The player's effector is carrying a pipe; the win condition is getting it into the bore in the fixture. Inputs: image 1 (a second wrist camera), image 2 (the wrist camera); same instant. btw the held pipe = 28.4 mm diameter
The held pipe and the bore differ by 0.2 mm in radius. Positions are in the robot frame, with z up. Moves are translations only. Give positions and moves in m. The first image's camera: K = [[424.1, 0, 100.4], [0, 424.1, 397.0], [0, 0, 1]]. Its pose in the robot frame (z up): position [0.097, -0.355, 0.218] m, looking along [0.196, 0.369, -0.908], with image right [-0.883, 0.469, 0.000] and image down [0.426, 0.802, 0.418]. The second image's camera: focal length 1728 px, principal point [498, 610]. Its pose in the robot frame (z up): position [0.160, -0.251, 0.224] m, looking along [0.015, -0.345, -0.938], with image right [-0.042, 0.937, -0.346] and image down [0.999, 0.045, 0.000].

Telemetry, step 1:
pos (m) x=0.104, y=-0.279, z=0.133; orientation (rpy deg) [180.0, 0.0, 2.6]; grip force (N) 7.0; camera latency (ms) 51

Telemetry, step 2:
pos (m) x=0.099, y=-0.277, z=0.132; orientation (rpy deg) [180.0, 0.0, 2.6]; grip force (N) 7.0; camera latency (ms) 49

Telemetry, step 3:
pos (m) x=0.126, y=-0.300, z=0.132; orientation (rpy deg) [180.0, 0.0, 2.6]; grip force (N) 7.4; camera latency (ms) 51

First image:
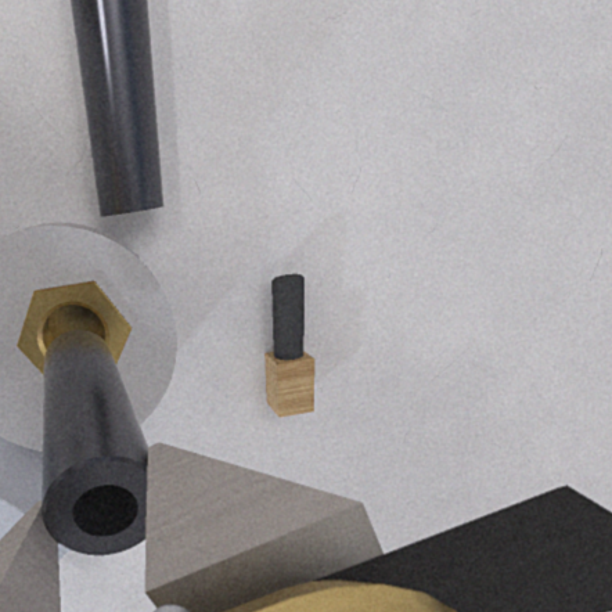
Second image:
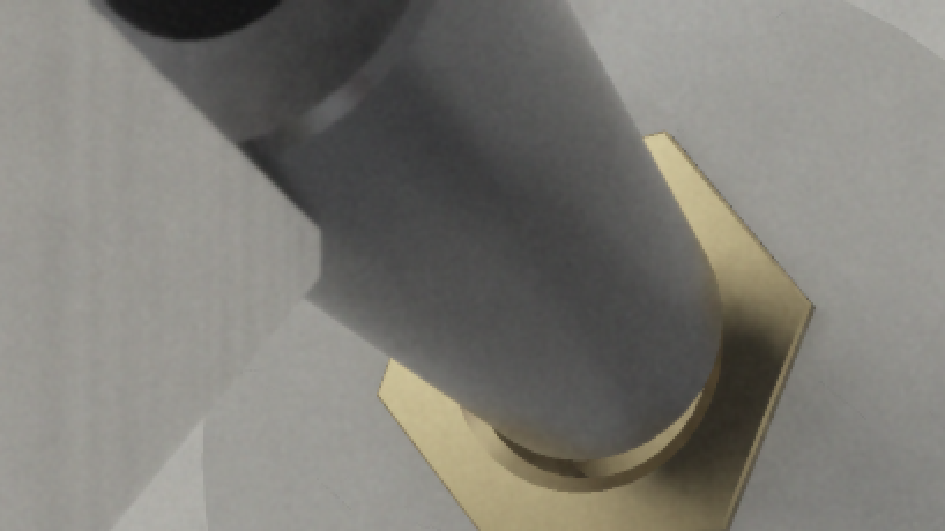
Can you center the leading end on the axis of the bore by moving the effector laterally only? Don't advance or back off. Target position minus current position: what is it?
x=0.000, y=-0.006, z=0.000

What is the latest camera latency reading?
51 ms
